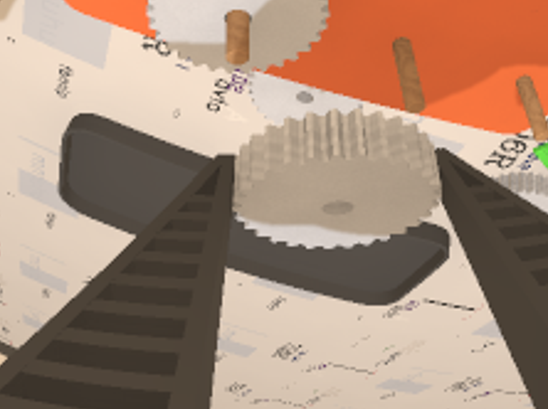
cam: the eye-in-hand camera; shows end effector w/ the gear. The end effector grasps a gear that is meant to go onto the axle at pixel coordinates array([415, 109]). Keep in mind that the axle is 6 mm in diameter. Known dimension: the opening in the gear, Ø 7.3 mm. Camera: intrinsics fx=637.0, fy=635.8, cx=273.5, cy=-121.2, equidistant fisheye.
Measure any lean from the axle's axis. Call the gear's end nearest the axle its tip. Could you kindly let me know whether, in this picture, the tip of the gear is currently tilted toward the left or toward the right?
The tip is tilted toward the right.
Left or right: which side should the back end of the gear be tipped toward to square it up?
Right
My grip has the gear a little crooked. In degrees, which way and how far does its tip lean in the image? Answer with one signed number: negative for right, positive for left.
-2°
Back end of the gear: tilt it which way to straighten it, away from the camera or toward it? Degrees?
Away from the camera, 3°
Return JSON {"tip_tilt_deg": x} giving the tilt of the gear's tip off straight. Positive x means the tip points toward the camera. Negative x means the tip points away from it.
{"tip_tilt_deg": -3}
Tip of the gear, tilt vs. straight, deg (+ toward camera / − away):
-3°
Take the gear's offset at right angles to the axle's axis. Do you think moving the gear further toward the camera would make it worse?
Yes
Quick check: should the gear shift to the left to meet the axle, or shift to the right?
It should shift to the right.
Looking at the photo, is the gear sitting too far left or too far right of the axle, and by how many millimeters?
Too far left, 23 mm
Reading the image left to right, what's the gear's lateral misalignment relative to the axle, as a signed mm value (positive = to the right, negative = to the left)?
-23 mm
